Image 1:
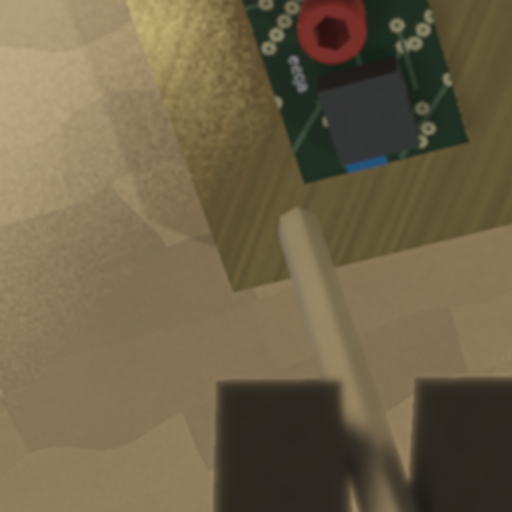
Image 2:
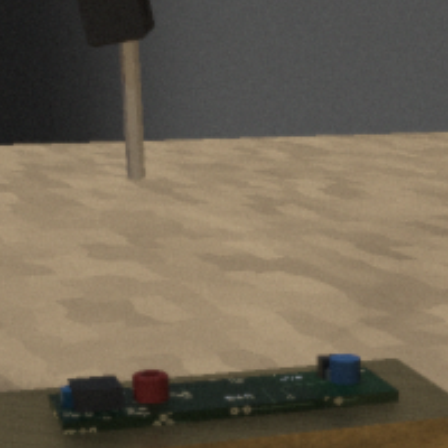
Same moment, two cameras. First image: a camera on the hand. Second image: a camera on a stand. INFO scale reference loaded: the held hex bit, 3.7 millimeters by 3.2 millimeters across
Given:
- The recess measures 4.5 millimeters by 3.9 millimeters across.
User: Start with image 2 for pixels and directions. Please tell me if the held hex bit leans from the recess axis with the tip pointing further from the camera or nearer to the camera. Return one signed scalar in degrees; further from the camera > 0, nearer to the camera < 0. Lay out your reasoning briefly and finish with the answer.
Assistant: If it were straight, the held hex bit would be seen about 83° from end-on
It's seen about 72° from end-on
Its tail end leans 83 - 72 = 11° nearer to the camera, so its tip points further from the camera
Answer: +11
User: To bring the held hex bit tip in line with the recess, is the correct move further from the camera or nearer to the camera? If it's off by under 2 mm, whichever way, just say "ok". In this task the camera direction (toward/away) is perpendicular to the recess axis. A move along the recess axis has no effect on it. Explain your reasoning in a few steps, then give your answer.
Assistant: Image 2: tip at [136, 178], recess at [150, 374]
Image 1: tip at [297, 224], recess at [331, 33]
Let g be the gap along the axis, d the offset away from image 2's camera, and s the offset to the right in image 2
s ≈ -0.8 mm
In image 2 it looks 39.9 mm out along the axis: 0.96 g + 0.28 d = 39.9
In image 1 it looks -2.6 mm across the axis (right is positive): -0.99 d - 0.12 s = -2.6
Solving: g = 40.8 mm, d = 2.7 mm
Answer: Nearer
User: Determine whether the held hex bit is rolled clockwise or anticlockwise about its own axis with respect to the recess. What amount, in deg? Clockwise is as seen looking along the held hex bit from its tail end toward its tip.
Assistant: Clockwise, 17°
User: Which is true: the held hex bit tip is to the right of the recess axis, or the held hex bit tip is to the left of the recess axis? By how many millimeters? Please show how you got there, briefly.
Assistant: Tip at [136, 178], recess at [150, 374]
Gap along the axis ≈ 40.7 mm
Pushed straight in, it lands at [146, 370]
Its miss has a component of 3.8 px to the left
Scale that way ≈ 4.74 px/mm
Offset = 3.8 / 4.74 = 0.8 mm
Answer: Left, 0.8 mm
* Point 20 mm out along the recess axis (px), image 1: [329, 110]
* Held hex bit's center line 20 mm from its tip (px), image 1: [338, 355]
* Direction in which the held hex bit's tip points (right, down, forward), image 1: [-0.15, -0.32, 0.94]
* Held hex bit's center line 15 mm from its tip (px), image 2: [132, 103]
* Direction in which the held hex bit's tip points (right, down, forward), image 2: [-0.06, 0.85, 0.53]
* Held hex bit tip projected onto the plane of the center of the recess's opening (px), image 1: [308, 41]
